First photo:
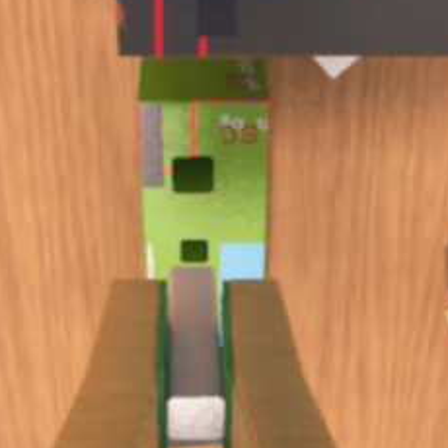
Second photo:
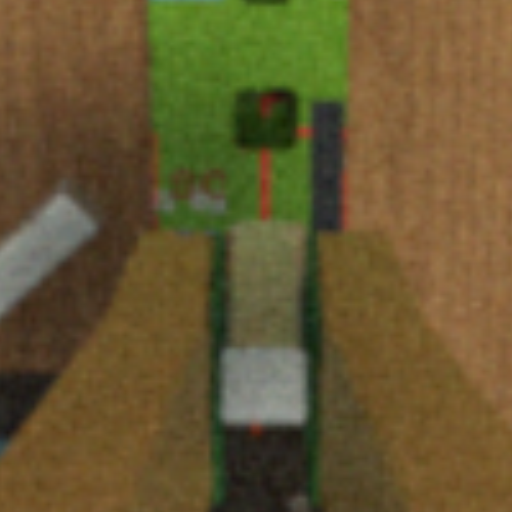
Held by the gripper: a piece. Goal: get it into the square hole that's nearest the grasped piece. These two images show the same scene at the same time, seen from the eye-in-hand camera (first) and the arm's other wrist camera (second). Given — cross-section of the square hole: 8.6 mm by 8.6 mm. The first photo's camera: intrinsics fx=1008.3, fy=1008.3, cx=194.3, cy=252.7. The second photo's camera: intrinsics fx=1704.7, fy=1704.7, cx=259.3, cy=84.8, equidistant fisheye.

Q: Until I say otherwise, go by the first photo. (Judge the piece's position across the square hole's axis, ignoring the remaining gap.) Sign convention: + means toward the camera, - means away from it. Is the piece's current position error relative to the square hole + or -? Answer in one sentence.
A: The error is +.

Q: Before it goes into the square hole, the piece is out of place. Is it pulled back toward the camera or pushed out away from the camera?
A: Pulled back
